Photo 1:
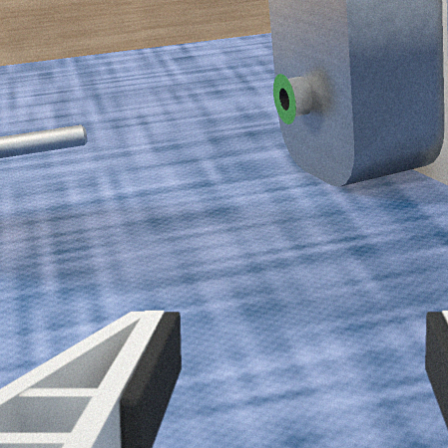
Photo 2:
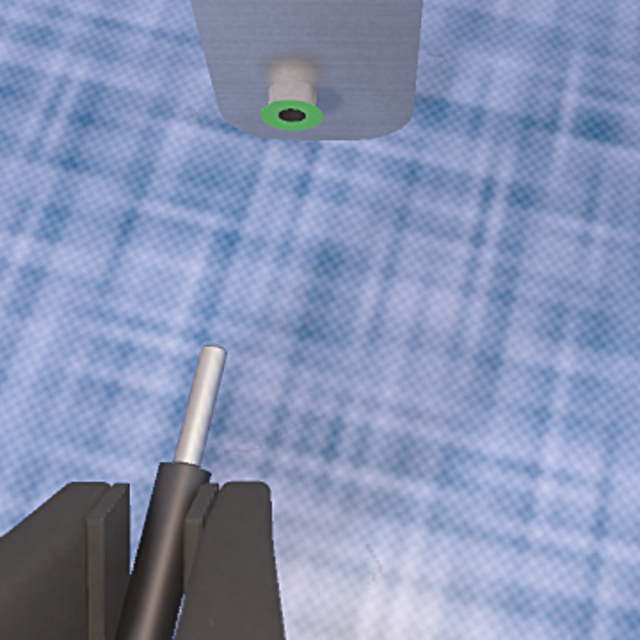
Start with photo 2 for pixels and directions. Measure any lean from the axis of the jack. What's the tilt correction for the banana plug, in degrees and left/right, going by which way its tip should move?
9.5° left

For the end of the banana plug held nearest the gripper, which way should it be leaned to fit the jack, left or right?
right

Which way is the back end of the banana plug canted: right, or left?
It's canted left.

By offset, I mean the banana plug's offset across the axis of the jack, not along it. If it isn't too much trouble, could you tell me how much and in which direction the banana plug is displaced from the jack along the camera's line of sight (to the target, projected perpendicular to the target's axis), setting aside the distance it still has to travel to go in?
3.2 mm away from the camera

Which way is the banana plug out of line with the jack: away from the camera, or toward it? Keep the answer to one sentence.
It is out of line away from the camera.

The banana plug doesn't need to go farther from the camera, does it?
No, it doesn't.

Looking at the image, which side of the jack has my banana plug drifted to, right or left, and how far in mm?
Left, 9.8 mm

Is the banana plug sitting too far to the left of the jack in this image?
Yes
